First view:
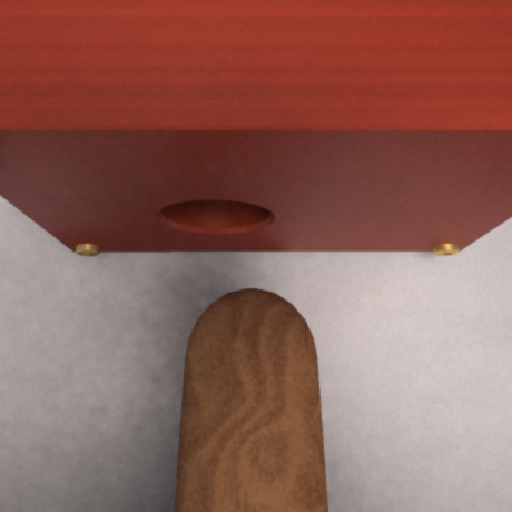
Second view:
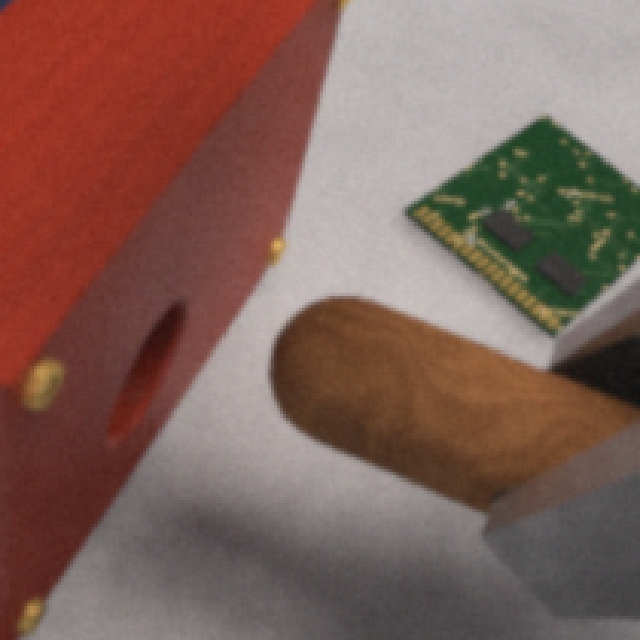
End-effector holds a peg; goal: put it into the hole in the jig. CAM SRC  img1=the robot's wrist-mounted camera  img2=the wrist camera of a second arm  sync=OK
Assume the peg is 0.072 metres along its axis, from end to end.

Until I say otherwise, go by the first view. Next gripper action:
Tilt the peg's back end 6° away from the camera, pivoting on its tip. Shift the peg 6.4 mm left and 9.8 mm away from the camera. Then guide it straight in.
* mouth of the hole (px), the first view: (215, 218)
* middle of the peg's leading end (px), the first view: (251, 291)
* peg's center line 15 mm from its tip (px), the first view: (251, 401)
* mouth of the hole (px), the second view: (148, 372)
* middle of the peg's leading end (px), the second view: (277, 343)
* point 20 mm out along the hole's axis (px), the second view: (279, 438)
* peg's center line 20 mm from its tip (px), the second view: (417, 401)
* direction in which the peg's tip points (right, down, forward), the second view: [-0.86, -0.38, 0.35]
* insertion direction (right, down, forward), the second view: [-0.86, -0.44, 0.27]
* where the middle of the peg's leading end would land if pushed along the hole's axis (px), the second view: (180, 296)
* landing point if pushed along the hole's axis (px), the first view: (251, 202)
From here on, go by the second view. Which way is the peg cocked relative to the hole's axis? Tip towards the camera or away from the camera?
away
